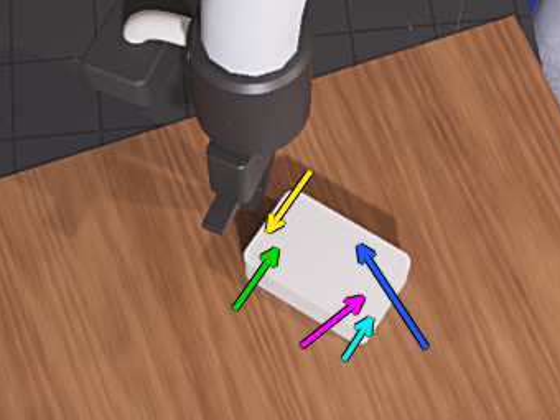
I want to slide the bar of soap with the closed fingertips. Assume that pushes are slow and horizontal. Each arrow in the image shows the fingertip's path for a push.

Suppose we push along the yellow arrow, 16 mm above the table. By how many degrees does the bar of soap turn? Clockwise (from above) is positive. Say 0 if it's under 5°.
-32
